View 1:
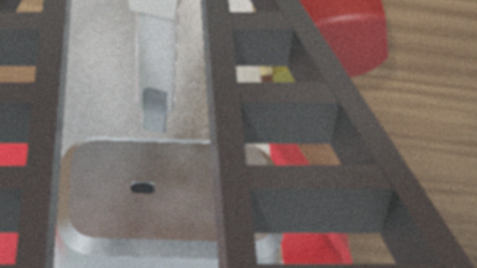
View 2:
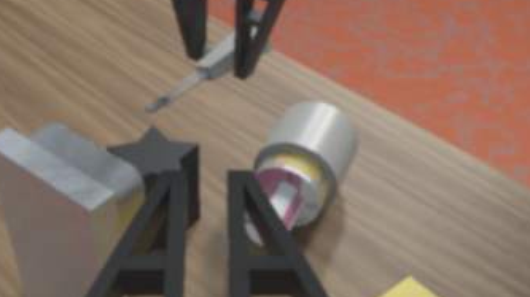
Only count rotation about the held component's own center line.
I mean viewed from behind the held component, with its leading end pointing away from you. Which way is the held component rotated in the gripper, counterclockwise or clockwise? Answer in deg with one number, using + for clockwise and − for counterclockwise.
17

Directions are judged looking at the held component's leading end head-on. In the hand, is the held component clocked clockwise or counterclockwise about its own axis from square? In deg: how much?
17° counterclockwise

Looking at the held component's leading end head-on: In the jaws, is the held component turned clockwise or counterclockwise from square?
counterclockwise
